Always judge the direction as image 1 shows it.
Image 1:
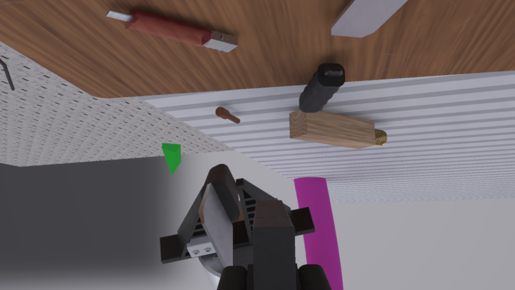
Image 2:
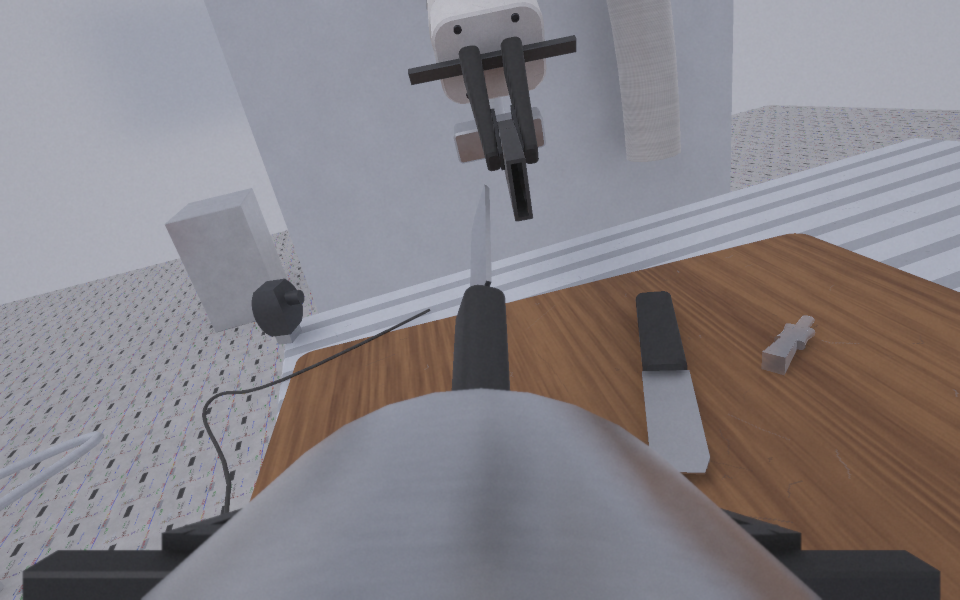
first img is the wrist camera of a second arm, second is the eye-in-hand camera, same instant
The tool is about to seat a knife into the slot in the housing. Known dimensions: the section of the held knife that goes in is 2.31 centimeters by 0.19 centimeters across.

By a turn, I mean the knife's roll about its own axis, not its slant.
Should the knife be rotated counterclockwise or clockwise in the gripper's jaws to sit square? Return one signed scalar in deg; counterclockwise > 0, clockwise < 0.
-15
